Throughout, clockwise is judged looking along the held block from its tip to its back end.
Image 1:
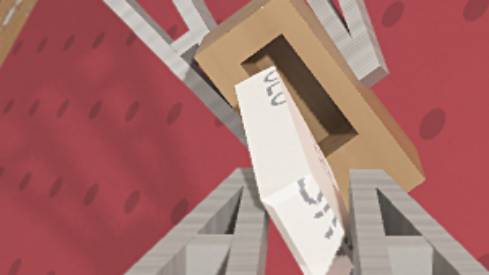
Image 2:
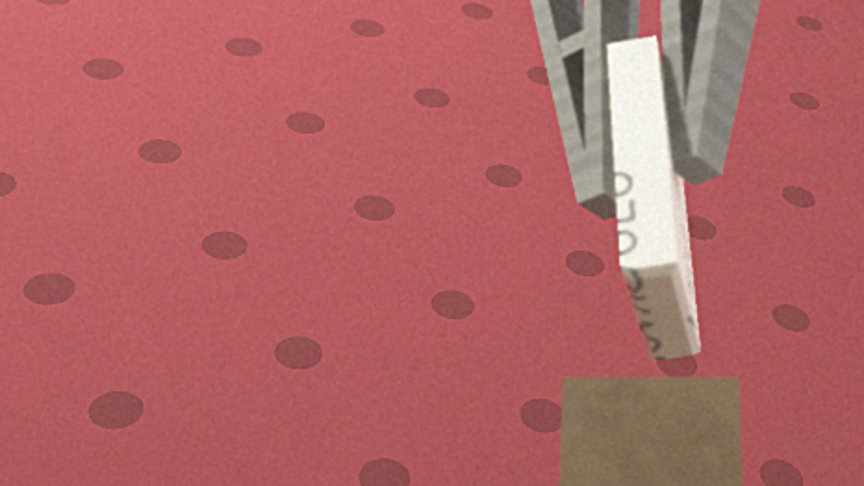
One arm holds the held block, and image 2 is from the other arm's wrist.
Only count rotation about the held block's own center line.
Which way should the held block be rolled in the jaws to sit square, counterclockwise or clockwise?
counterclockwise
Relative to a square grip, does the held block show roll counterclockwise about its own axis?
no
